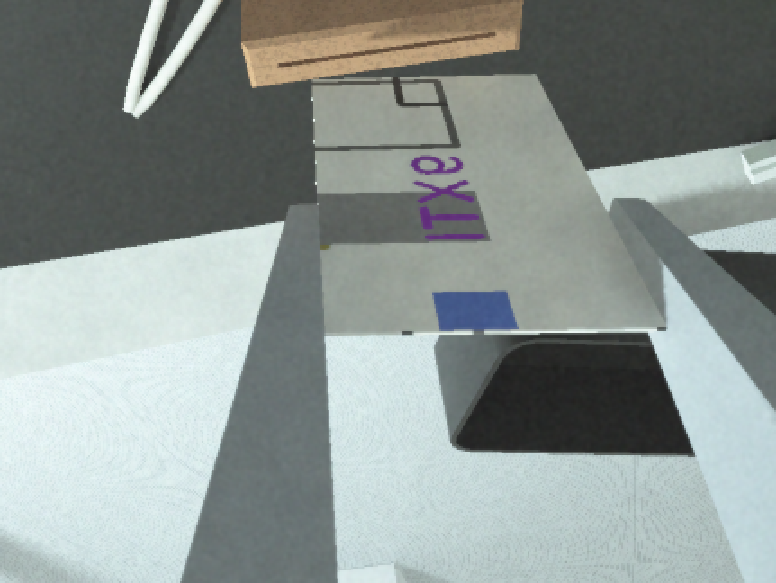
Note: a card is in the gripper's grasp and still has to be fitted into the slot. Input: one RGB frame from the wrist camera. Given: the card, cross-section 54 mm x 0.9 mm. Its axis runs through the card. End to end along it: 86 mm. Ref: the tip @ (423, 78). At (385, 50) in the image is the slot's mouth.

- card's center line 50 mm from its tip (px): (456, 198)
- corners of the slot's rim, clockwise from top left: (281, 63), (492, 32), (492, 36), (282, 67)
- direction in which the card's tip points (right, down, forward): [0.01, -0.59, 0.81]
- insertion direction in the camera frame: [-0.03, -0.74, 0.67]
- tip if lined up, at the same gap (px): (390, 74)
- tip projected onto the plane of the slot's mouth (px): (417, 54)
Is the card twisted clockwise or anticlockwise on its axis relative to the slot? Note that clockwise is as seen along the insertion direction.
clockwise
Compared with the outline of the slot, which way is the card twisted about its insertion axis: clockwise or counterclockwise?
It's twisted clockwise.
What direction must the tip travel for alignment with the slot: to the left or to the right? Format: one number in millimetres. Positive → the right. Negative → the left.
-7.4
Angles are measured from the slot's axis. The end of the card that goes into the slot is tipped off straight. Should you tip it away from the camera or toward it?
toward
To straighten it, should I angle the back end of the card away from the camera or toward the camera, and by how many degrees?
Away from the camera, 12 degrees
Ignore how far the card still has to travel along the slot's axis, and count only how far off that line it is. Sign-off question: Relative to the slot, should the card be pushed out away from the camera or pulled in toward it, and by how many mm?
In toward the camera, 3.6 mm
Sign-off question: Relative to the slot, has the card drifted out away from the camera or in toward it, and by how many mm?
Out away from the camera, 3.6 mm
